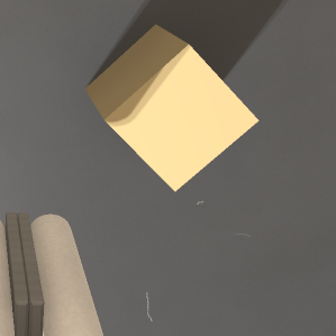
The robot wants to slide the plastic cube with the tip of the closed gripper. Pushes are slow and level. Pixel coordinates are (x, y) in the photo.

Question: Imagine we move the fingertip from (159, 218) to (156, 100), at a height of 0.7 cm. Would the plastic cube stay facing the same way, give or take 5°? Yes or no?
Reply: No
